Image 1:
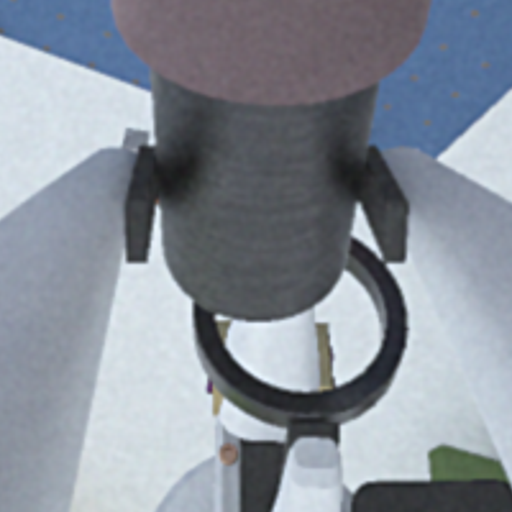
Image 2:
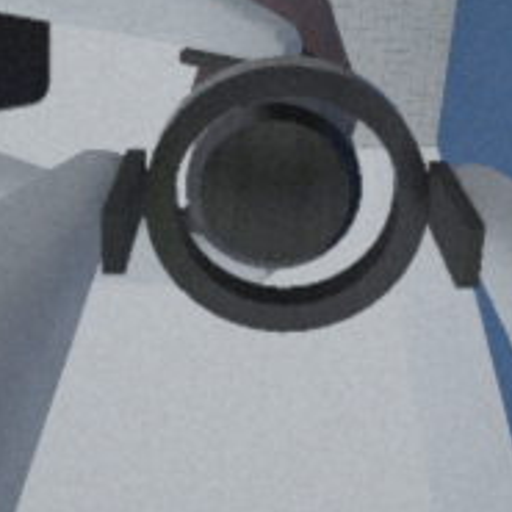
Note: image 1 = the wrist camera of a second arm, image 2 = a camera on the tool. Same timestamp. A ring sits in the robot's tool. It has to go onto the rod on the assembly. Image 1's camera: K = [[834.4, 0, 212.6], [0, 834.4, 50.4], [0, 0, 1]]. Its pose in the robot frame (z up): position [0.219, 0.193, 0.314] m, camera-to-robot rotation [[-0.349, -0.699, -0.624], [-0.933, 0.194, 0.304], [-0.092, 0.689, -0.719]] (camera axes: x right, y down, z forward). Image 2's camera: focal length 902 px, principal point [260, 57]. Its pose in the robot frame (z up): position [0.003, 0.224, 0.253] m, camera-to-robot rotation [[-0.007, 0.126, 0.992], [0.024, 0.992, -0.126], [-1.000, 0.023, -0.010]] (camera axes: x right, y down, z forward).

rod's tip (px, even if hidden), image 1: [254, 246]
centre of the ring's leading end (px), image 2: [285, 188]
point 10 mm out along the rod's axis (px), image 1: [251, 288]
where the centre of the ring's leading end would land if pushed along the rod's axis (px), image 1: [308, 241]

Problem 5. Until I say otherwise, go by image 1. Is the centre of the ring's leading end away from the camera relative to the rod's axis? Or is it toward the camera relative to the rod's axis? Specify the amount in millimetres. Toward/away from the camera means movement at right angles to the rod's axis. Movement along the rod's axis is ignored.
away, 1.9 mm
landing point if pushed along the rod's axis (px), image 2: [284, 142]
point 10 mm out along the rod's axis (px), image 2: [273, 222]
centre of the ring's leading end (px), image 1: [299, 307]

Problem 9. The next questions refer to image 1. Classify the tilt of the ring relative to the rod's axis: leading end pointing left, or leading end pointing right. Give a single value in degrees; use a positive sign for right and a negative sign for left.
+1
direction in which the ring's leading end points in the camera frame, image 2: [-0.01, -0.24, 0.97]
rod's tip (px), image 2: [273, 193]

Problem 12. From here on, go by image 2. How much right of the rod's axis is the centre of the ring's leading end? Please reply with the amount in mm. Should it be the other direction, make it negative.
+1.5

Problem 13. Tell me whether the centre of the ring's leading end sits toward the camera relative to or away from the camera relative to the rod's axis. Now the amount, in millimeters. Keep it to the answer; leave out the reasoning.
toward, 7.3 mm

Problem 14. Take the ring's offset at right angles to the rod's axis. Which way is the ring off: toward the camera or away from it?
Toward the camera, 7.3 mm.
